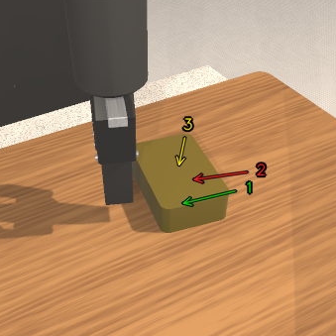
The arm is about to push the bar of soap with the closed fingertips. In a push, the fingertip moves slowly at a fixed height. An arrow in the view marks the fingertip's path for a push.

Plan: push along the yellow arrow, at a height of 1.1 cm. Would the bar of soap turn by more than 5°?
No

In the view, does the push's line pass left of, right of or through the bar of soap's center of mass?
Through it

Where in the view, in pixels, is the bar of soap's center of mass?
(177, 180)

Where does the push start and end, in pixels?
From (184, 137) to (179, 165)
